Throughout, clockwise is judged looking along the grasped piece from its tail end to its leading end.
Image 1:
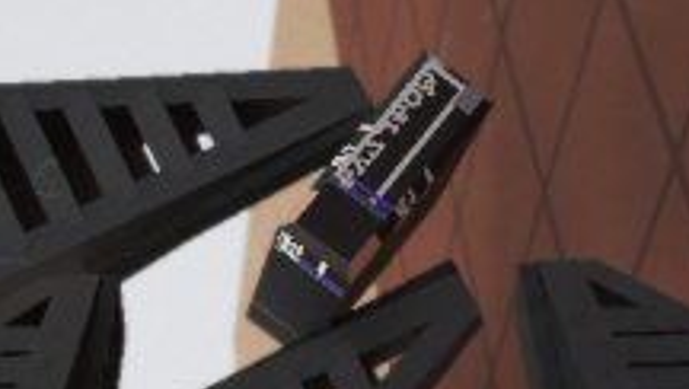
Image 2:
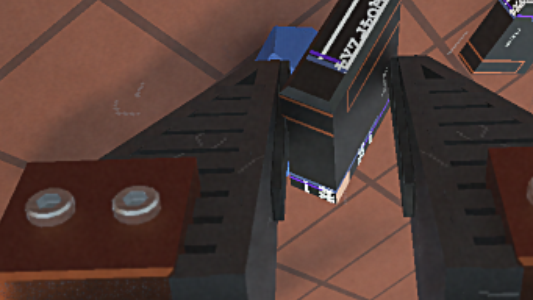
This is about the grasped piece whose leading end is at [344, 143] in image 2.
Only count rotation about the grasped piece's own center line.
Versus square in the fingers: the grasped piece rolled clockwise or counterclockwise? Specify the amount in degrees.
27° clockwise

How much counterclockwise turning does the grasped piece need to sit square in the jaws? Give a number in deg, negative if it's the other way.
27
